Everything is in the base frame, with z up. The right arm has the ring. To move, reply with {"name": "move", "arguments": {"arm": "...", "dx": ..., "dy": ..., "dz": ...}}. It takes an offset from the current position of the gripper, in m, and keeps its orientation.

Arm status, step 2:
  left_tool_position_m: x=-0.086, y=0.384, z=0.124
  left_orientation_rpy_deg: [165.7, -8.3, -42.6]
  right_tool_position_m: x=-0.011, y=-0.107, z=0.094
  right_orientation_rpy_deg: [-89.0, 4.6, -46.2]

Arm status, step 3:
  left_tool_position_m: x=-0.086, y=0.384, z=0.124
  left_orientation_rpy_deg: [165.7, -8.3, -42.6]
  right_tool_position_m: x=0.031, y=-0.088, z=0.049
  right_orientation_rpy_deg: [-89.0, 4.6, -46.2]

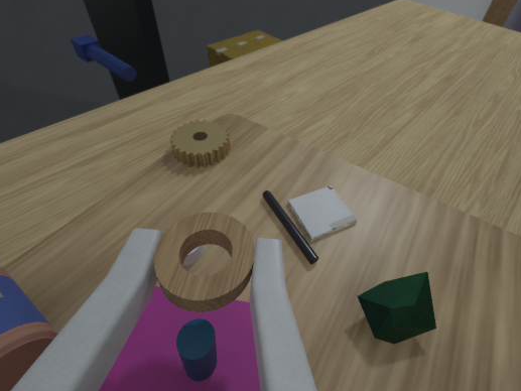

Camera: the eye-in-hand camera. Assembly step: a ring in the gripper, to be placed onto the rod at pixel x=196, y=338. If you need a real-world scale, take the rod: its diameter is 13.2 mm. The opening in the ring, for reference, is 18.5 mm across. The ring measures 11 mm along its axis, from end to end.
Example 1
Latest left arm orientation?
[165.7, -8.3, -42.6]

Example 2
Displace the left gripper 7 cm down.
{"name": "move", "arguments": {"arm": "left", "dx": 0.000, "dy": 0.000, "dz": -0.070}}
